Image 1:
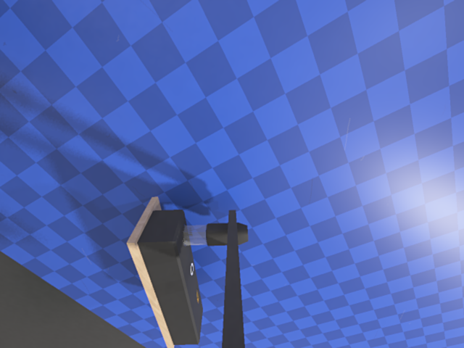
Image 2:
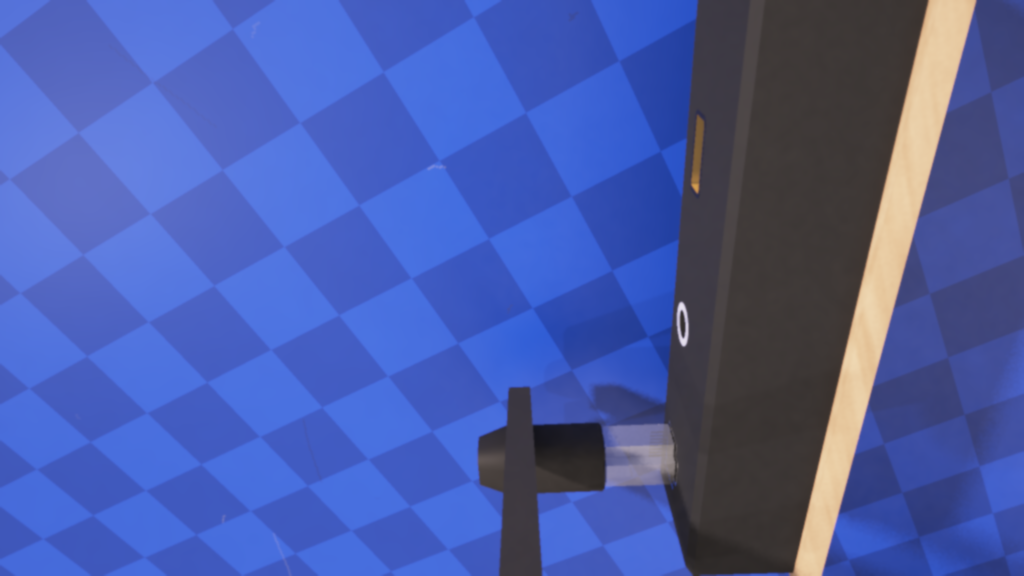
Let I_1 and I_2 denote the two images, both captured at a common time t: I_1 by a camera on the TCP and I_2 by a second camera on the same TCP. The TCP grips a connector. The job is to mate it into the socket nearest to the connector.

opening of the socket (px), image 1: [185, 235]
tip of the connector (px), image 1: [185, 235]
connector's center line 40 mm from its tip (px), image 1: [244, 233]
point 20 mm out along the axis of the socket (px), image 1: [214, 234]
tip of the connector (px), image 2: [670, 454]
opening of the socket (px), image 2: [671, 454]
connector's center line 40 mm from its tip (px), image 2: [490, 460]
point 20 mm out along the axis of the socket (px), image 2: [580, 458]
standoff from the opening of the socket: 0.1 mm
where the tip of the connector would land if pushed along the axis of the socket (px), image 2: [671, 454]
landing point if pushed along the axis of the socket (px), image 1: [185, 235]
